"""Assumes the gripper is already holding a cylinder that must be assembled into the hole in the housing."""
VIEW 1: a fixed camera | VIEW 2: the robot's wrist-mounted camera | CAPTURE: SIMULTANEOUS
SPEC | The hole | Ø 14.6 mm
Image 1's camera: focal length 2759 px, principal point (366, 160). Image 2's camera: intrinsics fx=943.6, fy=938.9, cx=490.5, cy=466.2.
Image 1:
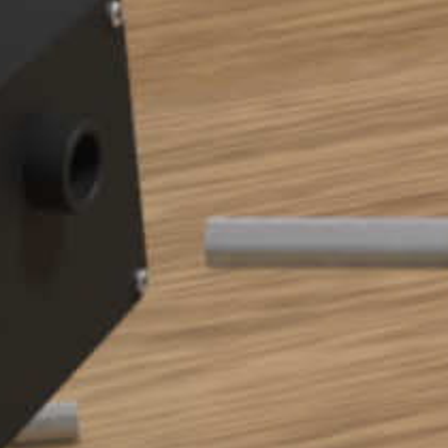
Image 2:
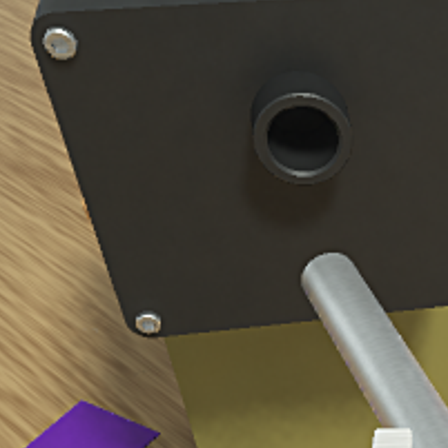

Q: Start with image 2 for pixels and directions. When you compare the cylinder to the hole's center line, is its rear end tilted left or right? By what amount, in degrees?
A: 14° right

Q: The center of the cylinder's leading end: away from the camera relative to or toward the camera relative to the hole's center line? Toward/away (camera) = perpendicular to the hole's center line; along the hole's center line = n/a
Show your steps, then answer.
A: Image 2: tip at (328, 277), hole at (303, 141)
Image 1: tip at (209, 243), hole at (86, 167)
Let g be the gap along the axis, d the offset away from image 2's camera, and s the offset to the right in image 2
s ≈ 1.3 mm
In image 2 it looks 25.9 mm out along the axis: 0.47 g + 0.88 d - 0.01 s = 25.9
In image 1 it looks 28.1 mm out along the axis: 0.9 g + 0.22 d + 0.38 s = 28.1
Solving: g = 27.0 mm, d = 15.0 mm
Final answer: Away

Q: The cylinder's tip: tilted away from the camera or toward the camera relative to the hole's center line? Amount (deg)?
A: 1° away
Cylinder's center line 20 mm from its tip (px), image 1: (302, 243)
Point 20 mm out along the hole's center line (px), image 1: (171, 179)
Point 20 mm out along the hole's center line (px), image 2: (310, 192)
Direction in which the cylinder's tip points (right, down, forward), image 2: [-0.43, -0.66, 0.61]
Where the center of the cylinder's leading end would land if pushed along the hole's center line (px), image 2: (318, 204)
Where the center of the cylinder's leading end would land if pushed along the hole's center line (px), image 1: (95, 226)

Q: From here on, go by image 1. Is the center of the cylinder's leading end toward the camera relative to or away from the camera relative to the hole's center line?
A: Away

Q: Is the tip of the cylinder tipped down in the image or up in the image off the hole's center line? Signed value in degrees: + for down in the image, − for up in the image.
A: 8
